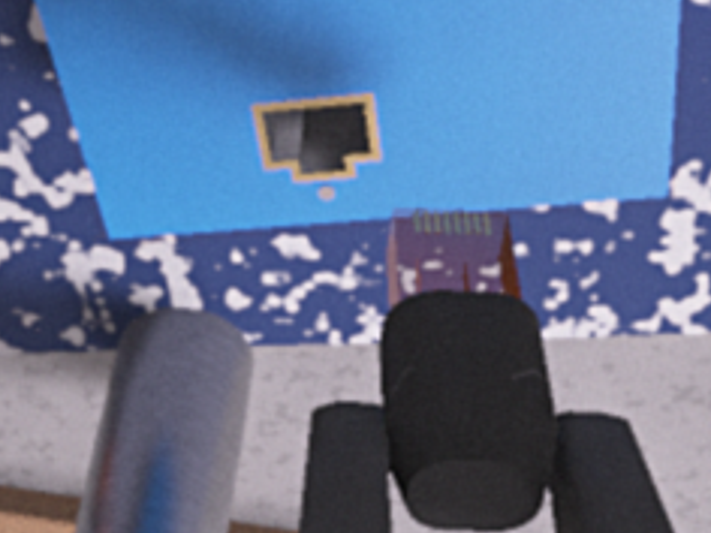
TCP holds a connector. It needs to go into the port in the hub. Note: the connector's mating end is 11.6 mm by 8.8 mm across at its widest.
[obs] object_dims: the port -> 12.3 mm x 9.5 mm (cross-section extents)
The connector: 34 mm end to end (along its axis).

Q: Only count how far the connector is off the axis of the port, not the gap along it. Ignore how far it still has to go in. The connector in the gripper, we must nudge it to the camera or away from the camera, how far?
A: Away from the camera, 3.0 mm.
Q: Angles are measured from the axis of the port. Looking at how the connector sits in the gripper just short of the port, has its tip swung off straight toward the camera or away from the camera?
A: Its tip has swung 2° toward the camera.
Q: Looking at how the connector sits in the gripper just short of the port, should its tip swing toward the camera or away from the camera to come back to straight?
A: Its tip should swing 2° away from the camera.
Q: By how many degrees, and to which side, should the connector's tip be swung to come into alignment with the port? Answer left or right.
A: 4 degrees, right
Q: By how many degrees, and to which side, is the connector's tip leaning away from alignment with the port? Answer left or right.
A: 4 degrees, left
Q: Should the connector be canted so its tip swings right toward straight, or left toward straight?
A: Right
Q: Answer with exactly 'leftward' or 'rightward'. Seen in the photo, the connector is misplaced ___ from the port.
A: rightward
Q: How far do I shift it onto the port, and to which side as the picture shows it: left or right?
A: 14.7 mm to the left
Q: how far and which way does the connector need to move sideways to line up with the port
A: 14.7 mm left
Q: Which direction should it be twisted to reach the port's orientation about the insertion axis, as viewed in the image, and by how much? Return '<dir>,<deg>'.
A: counterclockwise,11
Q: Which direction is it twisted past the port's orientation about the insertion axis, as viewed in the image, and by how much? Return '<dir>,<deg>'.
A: clockwise,11
